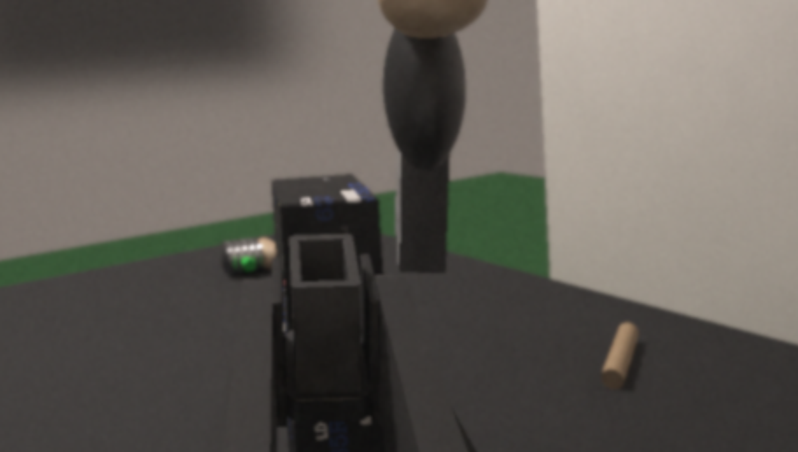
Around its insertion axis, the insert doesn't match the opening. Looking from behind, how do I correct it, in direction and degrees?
Counter-clockwise by 5°

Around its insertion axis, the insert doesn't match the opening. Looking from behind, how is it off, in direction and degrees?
Clockwise by 5°

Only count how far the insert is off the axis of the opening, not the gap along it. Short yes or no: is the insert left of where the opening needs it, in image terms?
No

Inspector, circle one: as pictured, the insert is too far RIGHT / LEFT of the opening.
Right

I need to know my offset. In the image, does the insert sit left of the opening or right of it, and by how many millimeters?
Right of it, 15.1 mm
